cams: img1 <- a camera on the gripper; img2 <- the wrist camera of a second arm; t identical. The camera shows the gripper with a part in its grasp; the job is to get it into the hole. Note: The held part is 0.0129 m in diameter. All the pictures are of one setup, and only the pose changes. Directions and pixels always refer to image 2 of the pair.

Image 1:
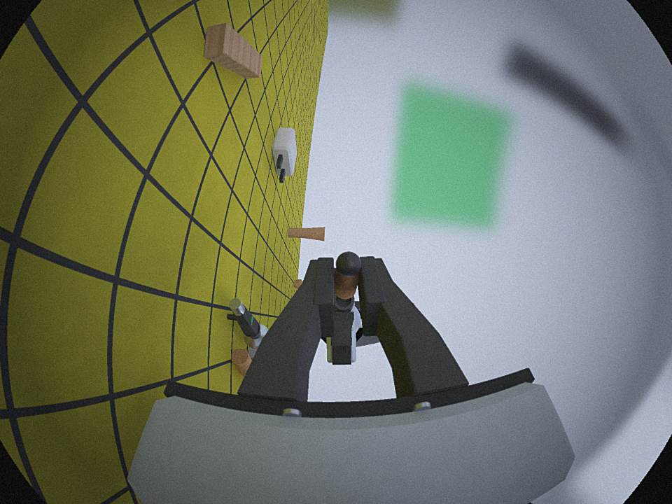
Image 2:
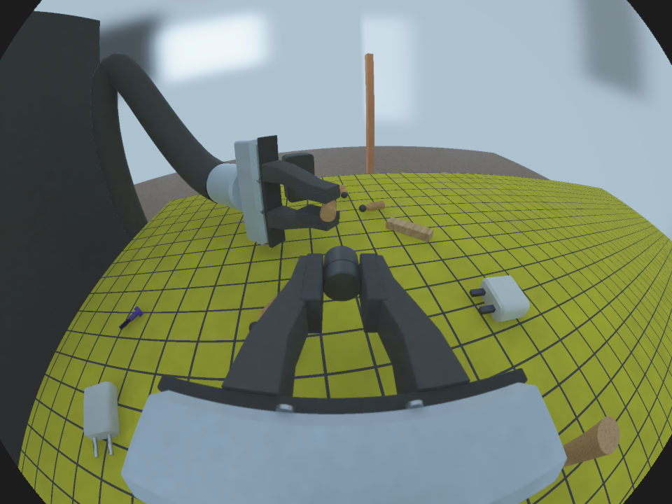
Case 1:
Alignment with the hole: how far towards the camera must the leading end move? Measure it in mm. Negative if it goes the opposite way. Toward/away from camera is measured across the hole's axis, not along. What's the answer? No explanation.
0.5

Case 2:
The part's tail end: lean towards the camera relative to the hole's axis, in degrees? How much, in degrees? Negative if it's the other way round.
1.0

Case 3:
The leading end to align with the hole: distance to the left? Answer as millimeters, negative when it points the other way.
-8.5
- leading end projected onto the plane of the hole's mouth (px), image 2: [325, 260]
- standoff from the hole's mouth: 66.1 mm

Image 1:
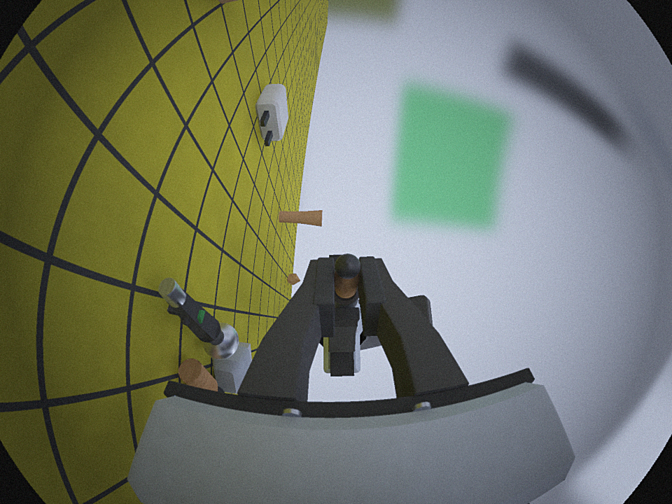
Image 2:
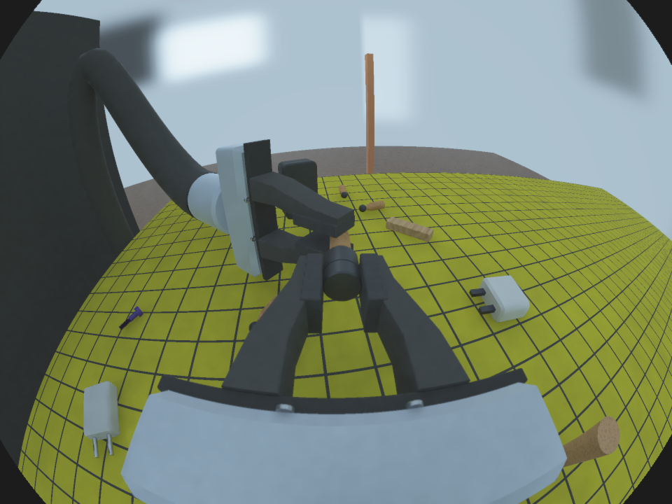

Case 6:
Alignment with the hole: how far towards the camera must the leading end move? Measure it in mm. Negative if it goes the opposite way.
0.0

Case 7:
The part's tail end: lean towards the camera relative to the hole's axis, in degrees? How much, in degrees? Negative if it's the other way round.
0.0

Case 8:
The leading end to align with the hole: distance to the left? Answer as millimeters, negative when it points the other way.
0.0
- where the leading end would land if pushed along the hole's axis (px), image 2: [340, 260]
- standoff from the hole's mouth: 6.1 mm

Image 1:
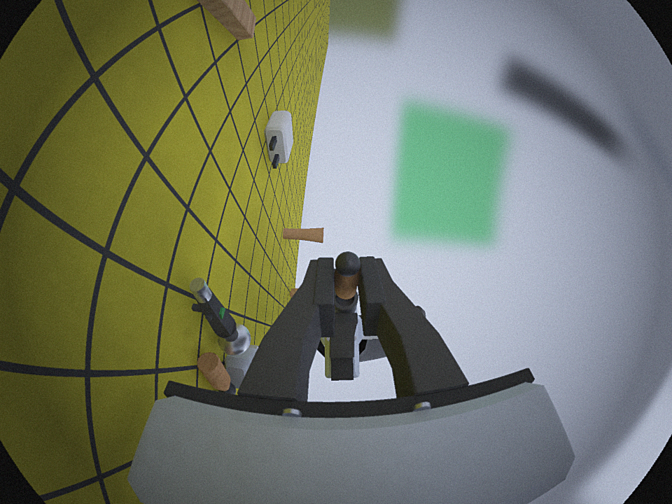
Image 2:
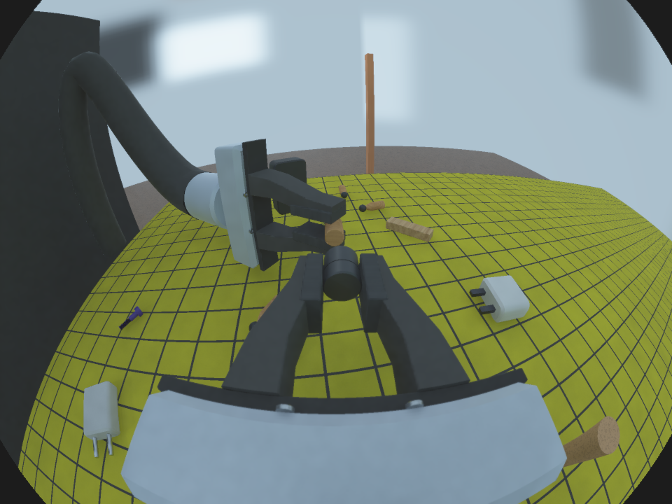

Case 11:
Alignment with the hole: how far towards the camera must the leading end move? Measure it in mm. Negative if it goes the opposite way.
0.1

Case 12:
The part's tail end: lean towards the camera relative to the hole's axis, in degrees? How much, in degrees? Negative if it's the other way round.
0.1

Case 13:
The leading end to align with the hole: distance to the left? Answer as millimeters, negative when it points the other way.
-3.3
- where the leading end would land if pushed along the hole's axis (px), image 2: [334, 260]
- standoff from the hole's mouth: 26.4 mm
